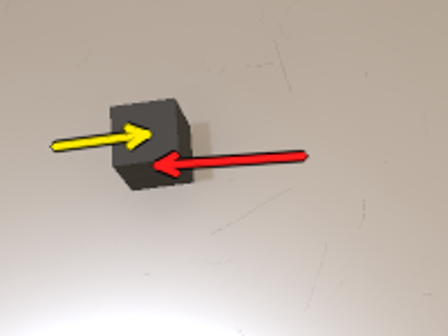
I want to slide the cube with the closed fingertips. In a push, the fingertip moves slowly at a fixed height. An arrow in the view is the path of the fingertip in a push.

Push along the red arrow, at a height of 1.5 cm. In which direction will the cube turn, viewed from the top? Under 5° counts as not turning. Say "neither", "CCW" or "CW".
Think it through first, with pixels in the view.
The push goes from [303, 156] to [158, 165].
In the view, it goes mostly left.
The center of mass is at [153, 145]. Projected to the push's height, it's at [148, 139].
The push's line passes below the center of mass.
Pushing left, below the center of mass, turns it clockwise.
Answer: CW
